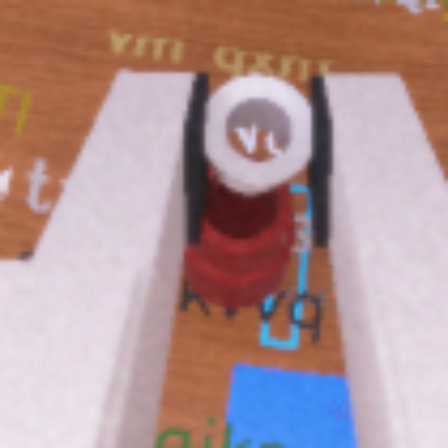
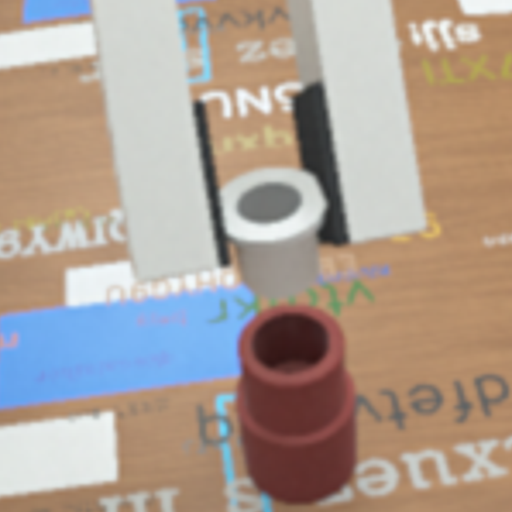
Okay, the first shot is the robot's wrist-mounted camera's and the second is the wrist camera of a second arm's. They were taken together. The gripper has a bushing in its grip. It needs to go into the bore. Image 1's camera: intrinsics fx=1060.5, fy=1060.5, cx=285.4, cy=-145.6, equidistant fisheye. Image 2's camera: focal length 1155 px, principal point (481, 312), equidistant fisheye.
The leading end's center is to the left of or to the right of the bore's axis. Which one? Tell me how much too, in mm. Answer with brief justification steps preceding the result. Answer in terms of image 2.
Leading end at (280, 270), bore at (290, 342)
Gap along the axis ≈ 22.6 mm
Pushed straight in, it lands at (287, 349)
Its miss has a component of 4.2 px to the left
Scale that way ≈ 5.01 px/mm
Offset = 4.2 / 5.01 = 0.8 mm
Answer: left, 0.8 mm
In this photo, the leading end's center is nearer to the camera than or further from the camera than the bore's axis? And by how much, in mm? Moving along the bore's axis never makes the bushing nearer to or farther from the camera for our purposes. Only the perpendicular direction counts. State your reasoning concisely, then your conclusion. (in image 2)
Image 2: leading end at (280, 270), bore at (290, 342)
Image 1: leading end at (250, 155), bore at (240, 202)
Let g be the gap along the axis, d the offset away from image 2's camera, and s the offset to the right in image 2
s ≈ -0.8 mm
In image 2 it looks 13.3 mm out along the axis: 0.65 g + 0.76 d = 13.3
In image 1 it looks 9.0 mm out along the axis: 0.33 g - 0.94 d + 0.11 s = 9.0
Solving: g = 22.5 mm, d = -1.8 mm
Answer: nearer, 1.8 mm
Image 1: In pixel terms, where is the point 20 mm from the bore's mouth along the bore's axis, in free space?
(243, 167)
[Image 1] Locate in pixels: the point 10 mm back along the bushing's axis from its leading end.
(255, 139)
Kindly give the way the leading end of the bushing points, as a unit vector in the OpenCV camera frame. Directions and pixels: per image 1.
[-0.12, 0.54, 0.83]
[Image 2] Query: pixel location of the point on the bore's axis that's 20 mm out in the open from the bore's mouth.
(285, 273)
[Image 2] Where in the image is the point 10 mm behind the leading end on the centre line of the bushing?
(273, 229)
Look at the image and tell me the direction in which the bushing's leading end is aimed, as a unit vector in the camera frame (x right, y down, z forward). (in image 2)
[0.01, 0.71, 0.70]
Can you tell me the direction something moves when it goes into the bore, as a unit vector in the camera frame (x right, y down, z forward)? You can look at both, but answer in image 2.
[-0.07, 0.66, 0.75]
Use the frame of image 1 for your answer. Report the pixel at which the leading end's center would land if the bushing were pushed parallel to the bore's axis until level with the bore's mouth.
(245, 195)
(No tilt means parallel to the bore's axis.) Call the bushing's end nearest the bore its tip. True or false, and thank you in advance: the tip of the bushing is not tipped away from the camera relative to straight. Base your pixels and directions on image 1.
False
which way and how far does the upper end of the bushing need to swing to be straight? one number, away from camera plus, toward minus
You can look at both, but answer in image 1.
+5°
